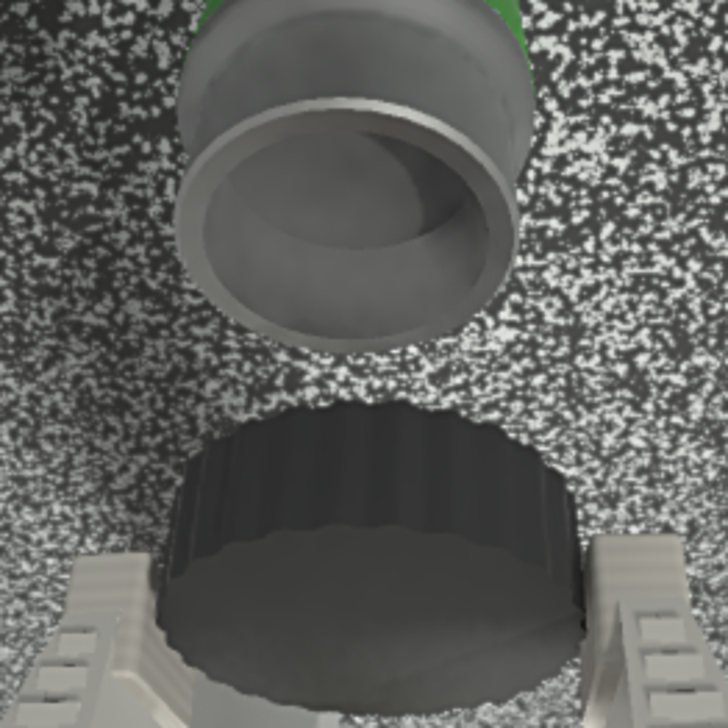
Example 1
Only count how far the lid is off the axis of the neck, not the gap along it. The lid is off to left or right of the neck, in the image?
Right
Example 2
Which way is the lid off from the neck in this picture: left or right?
right
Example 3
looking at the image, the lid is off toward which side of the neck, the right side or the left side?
the right side
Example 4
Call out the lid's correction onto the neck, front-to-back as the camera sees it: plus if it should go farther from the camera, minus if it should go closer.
-19.7 mm
